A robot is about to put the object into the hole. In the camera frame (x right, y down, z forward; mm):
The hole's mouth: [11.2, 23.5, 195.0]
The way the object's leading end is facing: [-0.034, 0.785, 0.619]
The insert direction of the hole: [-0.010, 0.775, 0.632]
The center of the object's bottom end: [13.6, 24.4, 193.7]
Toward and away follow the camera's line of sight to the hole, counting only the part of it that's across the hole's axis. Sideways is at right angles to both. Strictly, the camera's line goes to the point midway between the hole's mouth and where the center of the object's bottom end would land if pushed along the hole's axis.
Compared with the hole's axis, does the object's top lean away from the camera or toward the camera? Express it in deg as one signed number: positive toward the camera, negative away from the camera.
-1.0

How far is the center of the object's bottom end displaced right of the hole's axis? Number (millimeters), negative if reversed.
2.6

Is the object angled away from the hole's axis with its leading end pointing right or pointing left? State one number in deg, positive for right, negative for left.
-1.3

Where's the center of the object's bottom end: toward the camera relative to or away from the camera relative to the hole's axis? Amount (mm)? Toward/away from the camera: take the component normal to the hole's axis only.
1.3 mm toward
